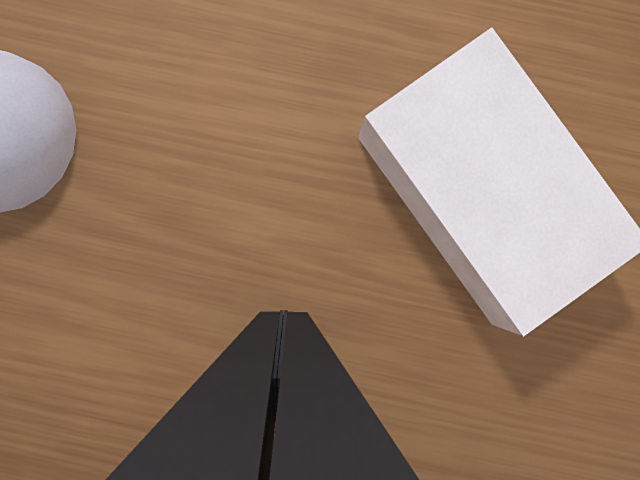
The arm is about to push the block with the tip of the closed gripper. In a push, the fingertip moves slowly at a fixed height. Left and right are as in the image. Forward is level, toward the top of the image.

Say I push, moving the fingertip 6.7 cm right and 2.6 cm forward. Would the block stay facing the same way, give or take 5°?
No
